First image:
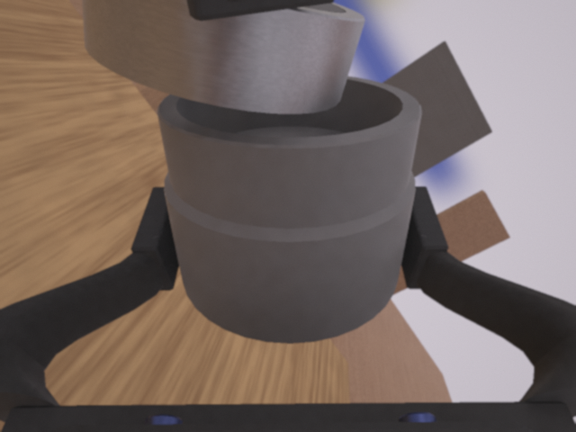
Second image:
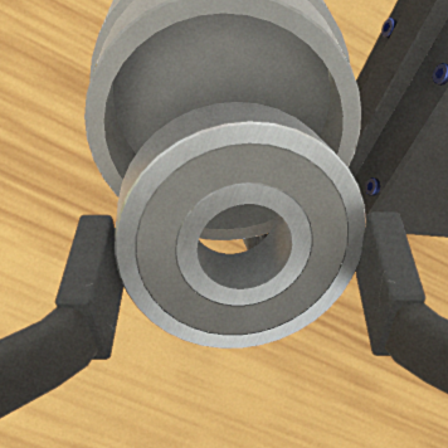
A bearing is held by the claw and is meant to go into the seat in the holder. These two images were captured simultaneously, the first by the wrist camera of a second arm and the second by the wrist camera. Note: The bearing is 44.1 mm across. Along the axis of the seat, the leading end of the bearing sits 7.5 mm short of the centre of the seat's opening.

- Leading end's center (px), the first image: (223, 64)
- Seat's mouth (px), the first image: (289, 98)
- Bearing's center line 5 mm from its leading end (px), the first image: (227, 35)
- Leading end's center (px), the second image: (233, 215)
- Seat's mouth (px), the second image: (225, 137)
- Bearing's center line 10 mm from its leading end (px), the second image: (242, 239)
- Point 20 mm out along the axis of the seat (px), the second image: (229, 198)
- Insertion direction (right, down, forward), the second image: [-0.07, -0.65, 0.76]
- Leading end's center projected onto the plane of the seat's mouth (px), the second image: (232, 193)
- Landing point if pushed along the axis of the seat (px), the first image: (227, 106)
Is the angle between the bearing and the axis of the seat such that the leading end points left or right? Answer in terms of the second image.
Left
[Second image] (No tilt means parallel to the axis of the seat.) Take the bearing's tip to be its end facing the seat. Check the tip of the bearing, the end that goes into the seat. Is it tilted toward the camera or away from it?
Away from it
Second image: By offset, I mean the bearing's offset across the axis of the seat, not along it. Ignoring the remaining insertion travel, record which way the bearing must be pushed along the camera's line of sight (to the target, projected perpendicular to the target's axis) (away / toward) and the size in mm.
Toward, 13 mm
